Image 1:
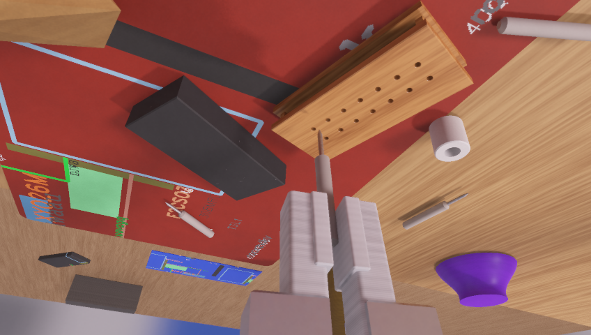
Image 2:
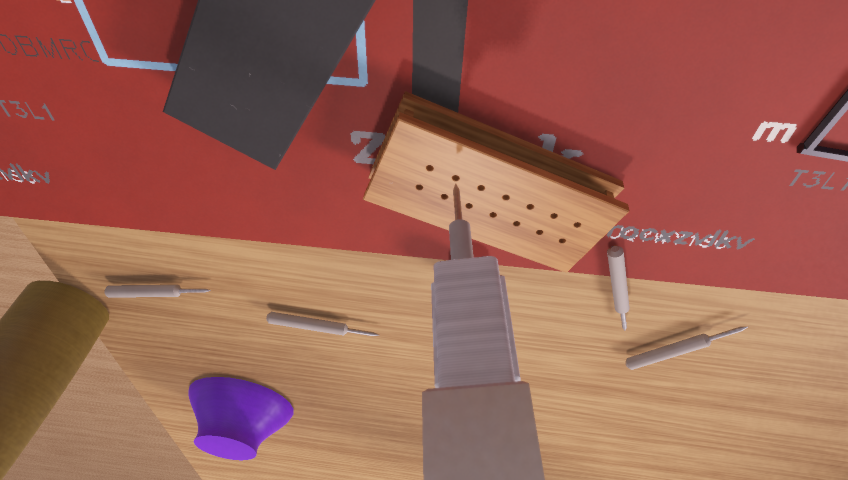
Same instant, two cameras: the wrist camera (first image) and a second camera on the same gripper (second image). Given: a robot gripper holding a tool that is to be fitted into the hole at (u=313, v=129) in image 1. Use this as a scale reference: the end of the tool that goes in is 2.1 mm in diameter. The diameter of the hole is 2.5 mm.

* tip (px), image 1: [319, 129]
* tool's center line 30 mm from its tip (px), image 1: [324, 181]
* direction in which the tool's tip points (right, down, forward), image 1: [-0.02, -0.75, 0.67]
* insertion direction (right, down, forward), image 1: [0.04, -0.81, 0.58]
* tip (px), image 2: [455, 183]
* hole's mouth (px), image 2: [429, 168]
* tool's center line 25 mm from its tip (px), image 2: [461, 243]
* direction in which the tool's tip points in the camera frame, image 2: [-0.02, -0.75, 0.67]
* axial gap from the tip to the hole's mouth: 8 mm
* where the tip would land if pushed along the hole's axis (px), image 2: [457, 167]
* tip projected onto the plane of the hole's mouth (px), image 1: [319, 116]
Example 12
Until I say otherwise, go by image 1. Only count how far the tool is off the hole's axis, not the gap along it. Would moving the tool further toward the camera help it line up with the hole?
No
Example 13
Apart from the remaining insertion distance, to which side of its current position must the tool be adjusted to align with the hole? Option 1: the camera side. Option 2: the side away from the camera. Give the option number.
2
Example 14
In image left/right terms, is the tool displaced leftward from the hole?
No
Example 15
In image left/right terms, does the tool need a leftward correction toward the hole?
Yes
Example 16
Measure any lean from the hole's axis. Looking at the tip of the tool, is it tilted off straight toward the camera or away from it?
Away
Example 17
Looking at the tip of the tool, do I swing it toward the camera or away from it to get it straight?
Toward
